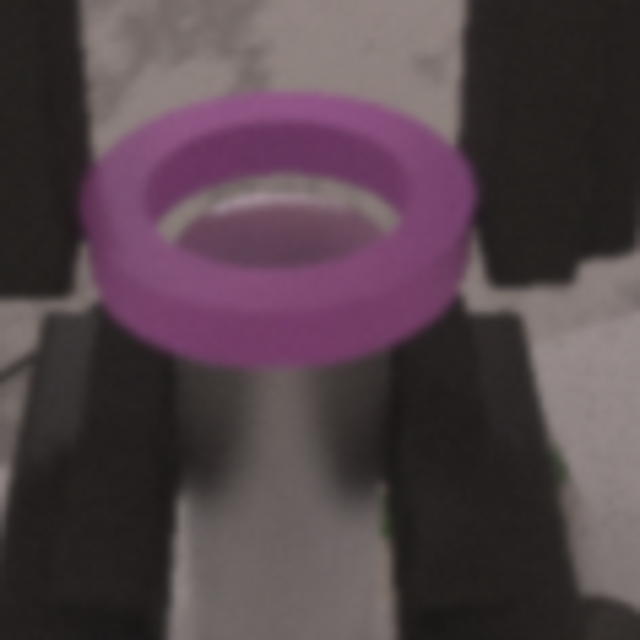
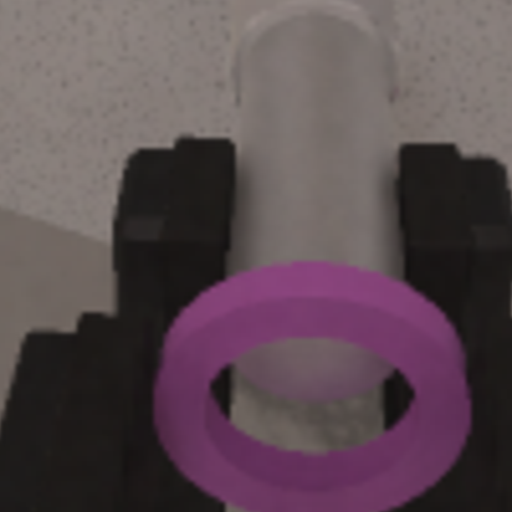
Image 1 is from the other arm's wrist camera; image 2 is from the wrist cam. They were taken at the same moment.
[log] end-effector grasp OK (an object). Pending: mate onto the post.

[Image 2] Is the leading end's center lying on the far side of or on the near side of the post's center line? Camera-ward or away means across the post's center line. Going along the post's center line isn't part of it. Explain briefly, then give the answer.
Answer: Image 2: leading end at [313, 379], post at [316, 335]
Image 1: leading end at [279, 247], post at [282, 257]
Let g be the gap along the axis, d the offset away from image 2's camera, and s the offset to the right in image 2
s ≈ -0.4 mm
In image 2 it looks 4.4 mm out along the axis: 0.66 g + 0.76 d = 4.4
In image 1 it looks 0.9 mm out along the axis: 0.78 g - 0.62 d + 0.02 s = 0.9
Solving: g = 3.4 mm, d = 2.8 mm
Answer: far side
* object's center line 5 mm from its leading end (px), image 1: [277, 196]
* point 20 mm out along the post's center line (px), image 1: [282, 51]
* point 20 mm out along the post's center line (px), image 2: [318, 480]
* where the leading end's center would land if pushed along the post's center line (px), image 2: [312, 357]
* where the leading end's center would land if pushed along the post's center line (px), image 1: [279, 279]
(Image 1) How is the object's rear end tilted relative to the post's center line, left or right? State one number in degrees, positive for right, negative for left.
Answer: -2
